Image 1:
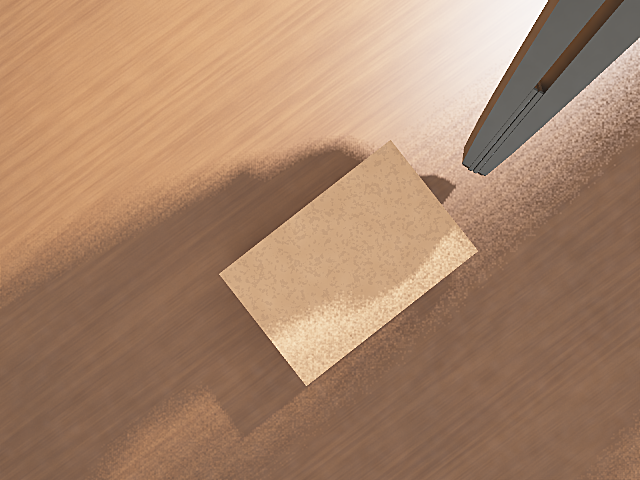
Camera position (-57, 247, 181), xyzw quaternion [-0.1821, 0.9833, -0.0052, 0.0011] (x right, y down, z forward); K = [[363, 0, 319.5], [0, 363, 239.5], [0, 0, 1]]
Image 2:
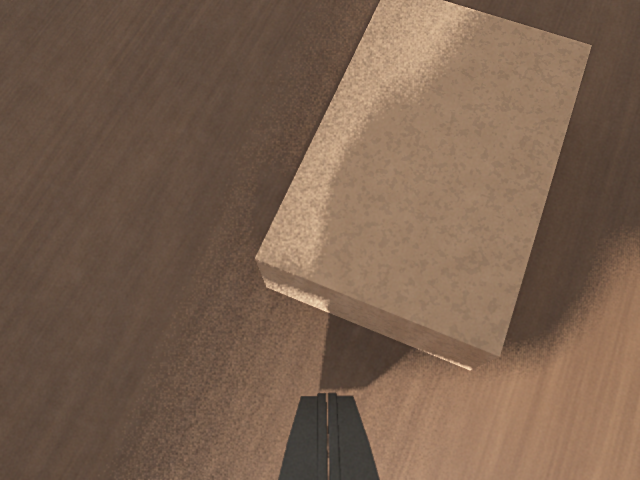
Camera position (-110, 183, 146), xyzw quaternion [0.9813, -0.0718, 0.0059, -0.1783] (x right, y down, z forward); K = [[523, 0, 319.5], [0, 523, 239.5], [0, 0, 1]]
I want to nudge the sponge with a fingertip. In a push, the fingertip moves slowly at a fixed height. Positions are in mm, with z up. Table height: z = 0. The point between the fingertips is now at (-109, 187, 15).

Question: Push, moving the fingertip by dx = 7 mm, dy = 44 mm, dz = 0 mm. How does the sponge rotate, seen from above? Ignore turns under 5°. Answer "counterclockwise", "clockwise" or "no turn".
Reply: clockwise

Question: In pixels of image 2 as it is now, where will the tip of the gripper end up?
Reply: (328, 243)

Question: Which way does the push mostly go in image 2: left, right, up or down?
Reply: up

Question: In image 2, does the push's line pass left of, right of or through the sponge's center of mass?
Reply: Left of it

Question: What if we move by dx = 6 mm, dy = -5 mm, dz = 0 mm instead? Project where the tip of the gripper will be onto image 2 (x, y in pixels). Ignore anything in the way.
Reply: (354, 439)

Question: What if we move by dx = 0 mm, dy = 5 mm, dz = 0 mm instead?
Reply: (324, 395)

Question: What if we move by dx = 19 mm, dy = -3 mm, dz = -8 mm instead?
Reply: (405, 420)

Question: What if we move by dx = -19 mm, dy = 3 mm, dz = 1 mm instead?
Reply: (246, 415)

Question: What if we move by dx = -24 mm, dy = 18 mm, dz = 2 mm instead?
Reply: (217, 355)
